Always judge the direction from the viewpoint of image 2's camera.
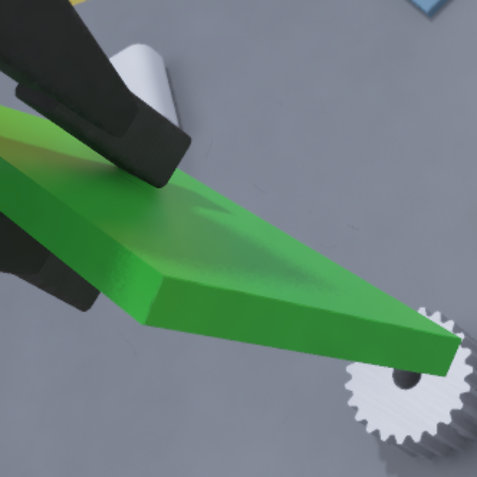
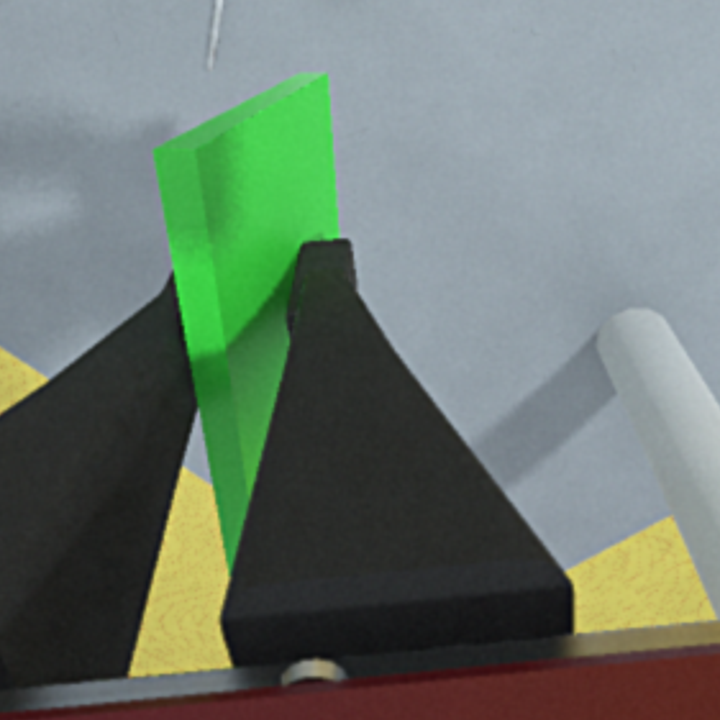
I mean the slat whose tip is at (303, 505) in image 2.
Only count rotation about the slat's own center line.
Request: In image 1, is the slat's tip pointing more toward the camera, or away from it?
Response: Toward

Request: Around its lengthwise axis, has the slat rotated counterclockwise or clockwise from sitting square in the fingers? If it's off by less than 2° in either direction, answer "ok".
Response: Clockwise
